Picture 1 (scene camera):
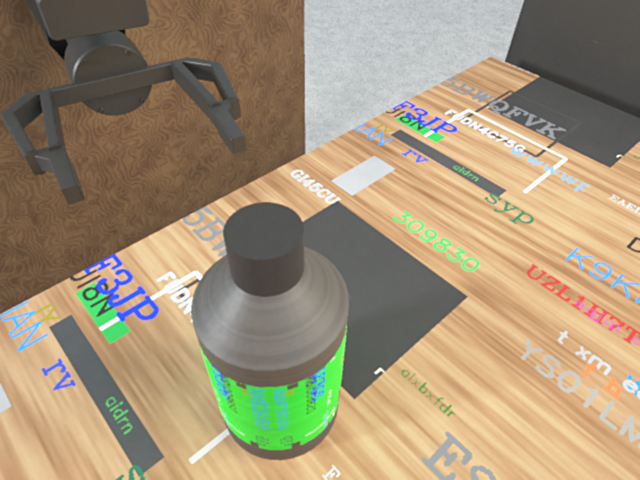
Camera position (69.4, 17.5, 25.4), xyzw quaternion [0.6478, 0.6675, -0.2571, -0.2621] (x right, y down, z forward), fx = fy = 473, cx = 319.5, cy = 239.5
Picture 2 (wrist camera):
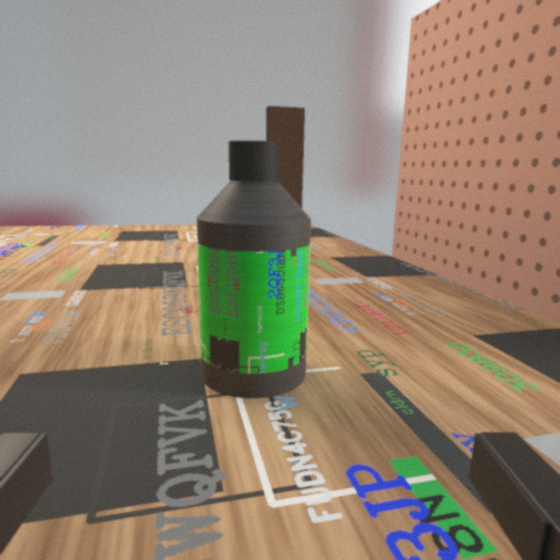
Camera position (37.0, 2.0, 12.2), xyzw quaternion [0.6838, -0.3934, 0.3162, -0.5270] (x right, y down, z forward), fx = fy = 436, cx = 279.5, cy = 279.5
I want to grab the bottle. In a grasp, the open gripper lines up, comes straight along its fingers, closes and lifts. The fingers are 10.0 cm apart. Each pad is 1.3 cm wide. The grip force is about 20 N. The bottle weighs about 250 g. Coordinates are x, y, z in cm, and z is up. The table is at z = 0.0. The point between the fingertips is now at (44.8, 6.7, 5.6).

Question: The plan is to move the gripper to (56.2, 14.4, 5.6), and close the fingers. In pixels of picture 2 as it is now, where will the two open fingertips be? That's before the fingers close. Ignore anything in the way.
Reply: (159, 293) and (343, 295)

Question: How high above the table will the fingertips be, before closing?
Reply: 5.6 cm

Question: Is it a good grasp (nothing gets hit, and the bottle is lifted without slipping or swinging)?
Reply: No

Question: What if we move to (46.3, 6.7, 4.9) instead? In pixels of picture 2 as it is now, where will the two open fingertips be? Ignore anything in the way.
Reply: (108, 444) and (475, 443)

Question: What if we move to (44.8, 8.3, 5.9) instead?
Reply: (8, 425) and (403, 425)

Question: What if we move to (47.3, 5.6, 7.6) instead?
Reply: (159, 349) and (534, 351)
